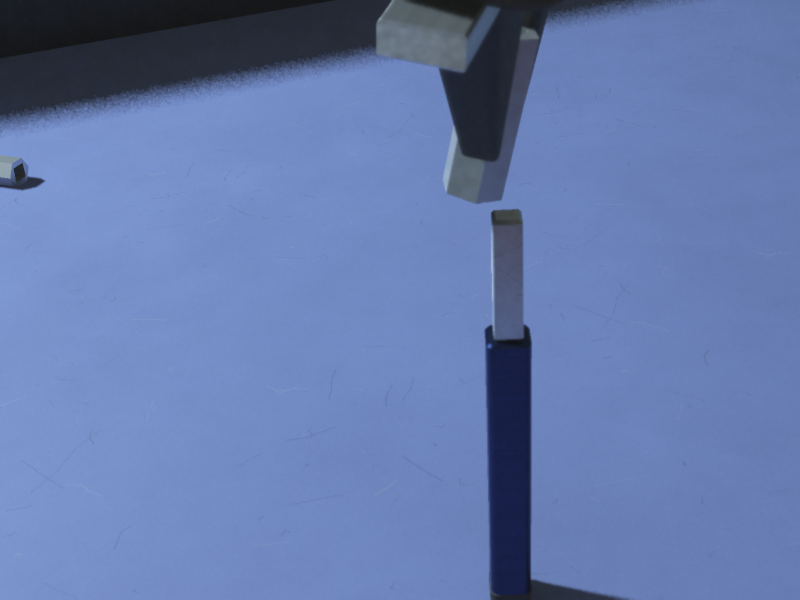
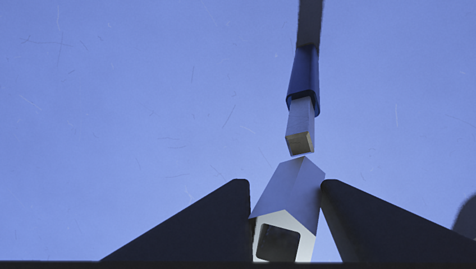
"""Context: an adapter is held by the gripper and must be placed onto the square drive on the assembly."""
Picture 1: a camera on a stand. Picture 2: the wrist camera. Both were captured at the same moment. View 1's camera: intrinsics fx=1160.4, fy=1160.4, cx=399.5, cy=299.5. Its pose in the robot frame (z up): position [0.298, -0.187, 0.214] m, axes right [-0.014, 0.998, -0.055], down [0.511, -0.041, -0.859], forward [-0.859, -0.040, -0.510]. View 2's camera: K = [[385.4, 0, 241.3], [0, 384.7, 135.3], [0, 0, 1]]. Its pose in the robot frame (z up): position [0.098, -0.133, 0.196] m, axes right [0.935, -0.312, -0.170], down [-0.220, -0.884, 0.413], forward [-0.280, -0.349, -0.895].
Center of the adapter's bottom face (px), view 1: (471, 190)
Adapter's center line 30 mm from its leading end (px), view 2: (281, 234)

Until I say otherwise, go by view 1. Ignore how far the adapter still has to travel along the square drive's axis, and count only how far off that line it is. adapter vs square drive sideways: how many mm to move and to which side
7.1 mm, right

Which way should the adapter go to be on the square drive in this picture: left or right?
right
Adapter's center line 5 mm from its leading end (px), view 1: (476, 168)
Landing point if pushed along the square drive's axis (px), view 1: (472, 212)
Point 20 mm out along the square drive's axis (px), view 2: (296, 187)
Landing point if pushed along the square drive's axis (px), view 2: (300, 170)
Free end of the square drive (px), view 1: (506, 214)
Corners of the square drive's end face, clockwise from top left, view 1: (493, 209), (518, 208), (520, 219), (494, 220)
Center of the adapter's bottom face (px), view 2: (299, 180)

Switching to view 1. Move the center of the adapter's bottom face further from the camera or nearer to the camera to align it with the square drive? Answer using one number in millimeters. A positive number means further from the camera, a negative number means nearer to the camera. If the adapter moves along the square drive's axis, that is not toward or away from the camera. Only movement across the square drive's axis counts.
-1.3

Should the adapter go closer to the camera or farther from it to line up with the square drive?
Closer
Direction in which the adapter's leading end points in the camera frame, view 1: [-0.17, 0.86, 0.49]

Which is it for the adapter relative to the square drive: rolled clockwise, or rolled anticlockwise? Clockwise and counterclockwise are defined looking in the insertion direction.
Clockwise

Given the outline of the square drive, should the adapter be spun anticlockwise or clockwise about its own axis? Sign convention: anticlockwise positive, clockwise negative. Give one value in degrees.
24.9
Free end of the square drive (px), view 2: (299, 145)

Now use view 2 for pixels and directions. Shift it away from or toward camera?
Toward
